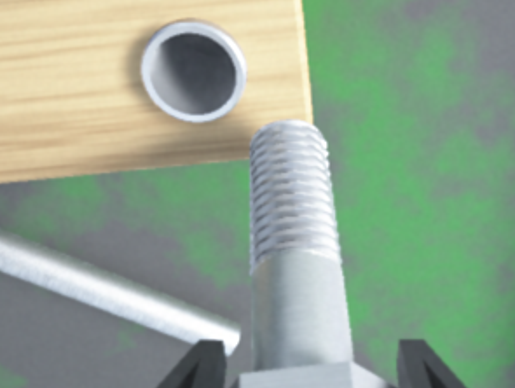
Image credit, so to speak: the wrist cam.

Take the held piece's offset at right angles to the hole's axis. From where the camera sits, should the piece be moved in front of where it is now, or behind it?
in front
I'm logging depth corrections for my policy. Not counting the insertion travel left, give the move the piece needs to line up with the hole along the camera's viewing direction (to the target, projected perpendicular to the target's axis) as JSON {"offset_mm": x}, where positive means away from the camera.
{"offset_mm": -6.7}
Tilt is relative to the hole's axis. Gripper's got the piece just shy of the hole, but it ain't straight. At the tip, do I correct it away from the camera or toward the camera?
Away
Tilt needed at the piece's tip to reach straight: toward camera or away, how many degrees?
Away, 16°
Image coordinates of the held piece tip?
(287, 145)
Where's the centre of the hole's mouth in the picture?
(193, 75)
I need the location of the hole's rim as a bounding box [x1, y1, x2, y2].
[149, 32, 236, 115]
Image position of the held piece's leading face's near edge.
(295, 118)
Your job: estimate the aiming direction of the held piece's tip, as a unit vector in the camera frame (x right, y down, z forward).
[-0.08, -0.75, 0.66]
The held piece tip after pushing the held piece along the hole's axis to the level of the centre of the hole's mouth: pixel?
(287, 134)
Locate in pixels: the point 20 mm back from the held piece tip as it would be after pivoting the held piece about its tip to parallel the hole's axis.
(286, 218)
